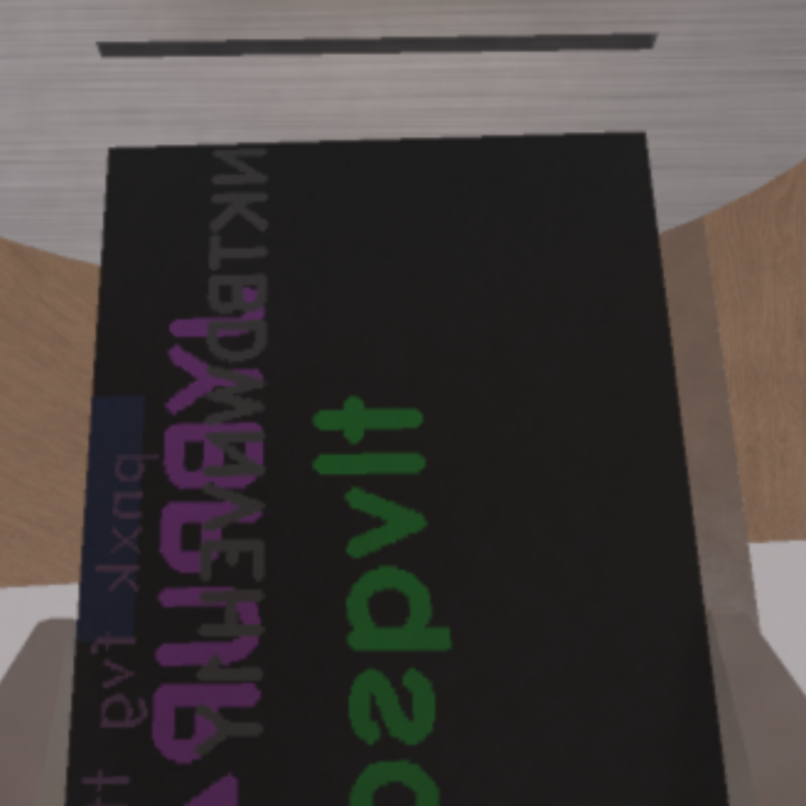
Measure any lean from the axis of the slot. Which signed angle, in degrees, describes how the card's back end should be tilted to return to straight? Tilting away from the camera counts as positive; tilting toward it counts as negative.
-2°

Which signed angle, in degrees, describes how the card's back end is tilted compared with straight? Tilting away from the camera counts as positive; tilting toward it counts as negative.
+2°

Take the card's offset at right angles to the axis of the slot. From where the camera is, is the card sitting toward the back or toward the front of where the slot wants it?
back

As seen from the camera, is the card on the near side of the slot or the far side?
far

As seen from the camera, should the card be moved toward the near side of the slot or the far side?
near
